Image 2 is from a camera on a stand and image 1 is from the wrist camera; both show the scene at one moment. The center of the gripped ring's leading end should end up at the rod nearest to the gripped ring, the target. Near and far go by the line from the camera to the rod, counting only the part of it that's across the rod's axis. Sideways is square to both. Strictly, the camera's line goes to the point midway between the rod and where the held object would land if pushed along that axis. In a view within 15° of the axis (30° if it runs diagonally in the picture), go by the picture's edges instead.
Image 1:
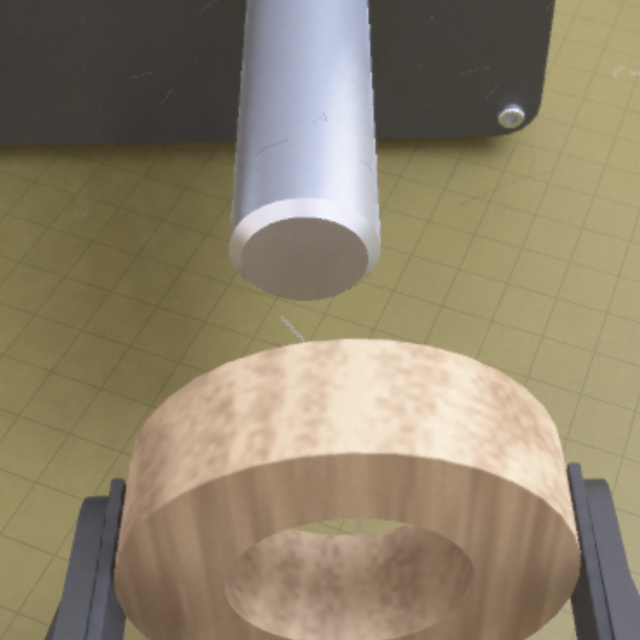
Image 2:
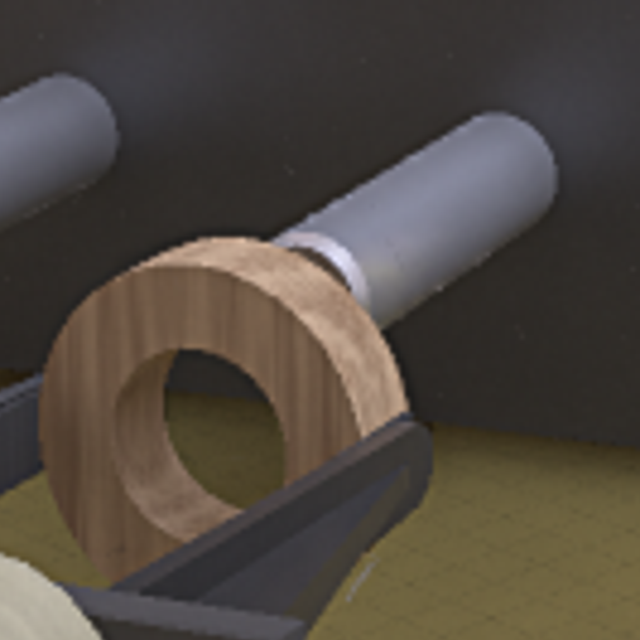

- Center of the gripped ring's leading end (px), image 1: [349, 474]
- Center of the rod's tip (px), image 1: [305, 260]
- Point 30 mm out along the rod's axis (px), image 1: [302, 482]
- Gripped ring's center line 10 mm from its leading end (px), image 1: [350, 558]
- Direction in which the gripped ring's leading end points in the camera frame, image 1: [-0.07, -0.67, 0.74]
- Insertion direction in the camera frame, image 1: [-0.07, -0.70, 0.71]
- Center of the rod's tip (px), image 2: [304, 300]
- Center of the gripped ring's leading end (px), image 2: [248, 415]
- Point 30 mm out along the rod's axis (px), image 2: [195, 371]
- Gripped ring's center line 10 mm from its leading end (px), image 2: [209, 439]
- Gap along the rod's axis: 25.1 mm
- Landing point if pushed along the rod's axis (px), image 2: [337, 354]
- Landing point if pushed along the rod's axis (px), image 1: [345, 296]
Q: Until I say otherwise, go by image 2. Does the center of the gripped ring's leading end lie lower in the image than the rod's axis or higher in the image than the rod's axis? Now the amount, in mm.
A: Lower, 8.4 mm
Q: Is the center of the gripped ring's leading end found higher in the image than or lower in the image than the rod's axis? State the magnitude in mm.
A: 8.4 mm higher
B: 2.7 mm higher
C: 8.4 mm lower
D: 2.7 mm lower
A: C
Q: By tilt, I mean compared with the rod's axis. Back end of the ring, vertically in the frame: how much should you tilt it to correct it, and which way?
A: 2°, down
